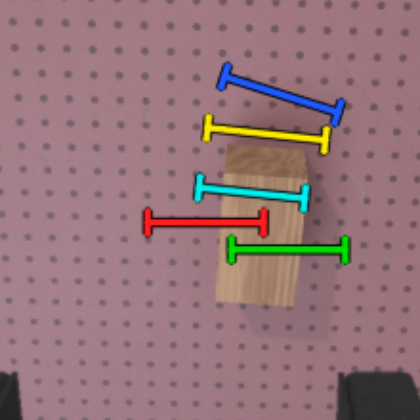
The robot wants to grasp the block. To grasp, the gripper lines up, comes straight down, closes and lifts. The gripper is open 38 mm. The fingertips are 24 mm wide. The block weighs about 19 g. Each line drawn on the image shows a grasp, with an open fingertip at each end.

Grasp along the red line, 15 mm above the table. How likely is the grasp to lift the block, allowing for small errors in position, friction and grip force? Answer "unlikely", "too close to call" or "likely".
unlikely
